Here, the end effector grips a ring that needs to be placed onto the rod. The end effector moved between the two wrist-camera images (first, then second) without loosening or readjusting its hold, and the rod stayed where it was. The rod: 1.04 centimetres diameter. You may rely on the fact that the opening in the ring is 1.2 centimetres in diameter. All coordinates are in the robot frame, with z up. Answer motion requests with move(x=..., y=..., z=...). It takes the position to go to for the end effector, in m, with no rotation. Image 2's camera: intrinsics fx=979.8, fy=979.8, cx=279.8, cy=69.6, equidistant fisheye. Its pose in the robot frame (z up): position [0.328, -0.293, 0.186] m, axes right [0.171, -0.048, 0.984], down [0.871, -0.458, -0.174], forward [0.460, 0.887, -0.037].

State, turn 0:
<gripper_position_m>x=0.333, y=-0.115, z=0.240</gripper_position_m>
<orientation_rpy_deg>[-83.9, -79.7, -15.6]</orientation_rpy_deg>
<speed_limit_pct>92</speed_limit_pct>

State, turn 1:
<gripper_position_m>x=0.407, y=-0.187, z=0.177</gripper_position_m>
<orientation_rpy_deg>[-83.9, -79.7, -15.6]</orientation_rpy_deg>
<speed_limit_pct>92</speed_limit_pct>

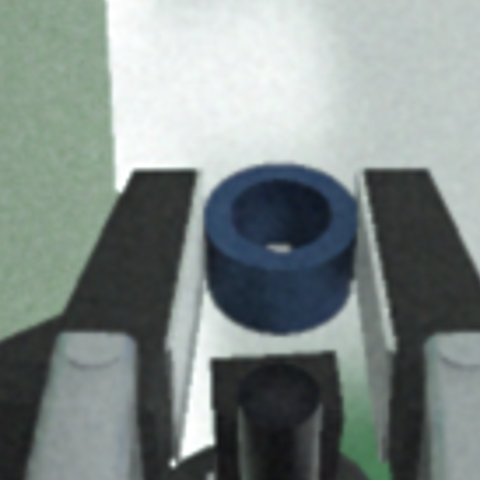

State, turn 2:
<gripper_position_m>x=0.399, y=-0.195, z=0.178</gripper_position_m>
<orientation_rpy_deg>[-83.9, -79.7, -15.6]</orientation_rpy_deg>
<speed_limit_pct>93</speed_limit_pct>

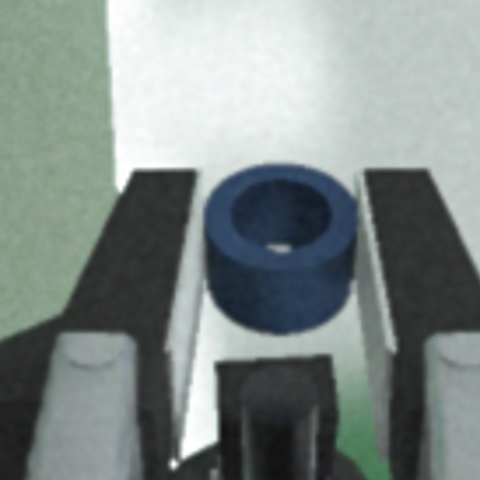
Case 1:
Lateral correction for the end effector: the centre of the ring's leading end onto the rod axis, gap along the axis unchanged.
move(x=0.399, y=-0.199, z=0.178)
